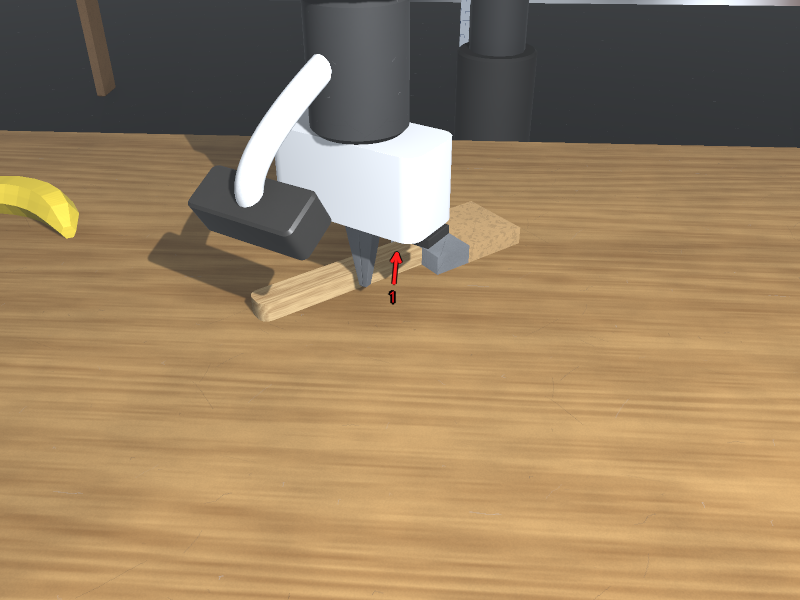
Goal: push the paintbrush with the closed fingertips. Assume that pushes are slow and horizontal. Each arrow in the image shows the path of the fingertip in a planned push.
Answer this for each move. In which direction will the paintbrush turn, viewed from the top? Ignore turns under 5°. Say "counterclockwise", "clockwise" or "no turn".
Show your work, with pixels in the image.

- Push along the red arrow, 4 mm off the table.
Center of mass: (412, 251)
Path: (394, 283) to (396, 253)
Looking along the push, its line passes 10 mm left of the center of mass.
Pushing on the left turns it clockwise.
Answer: clockwise
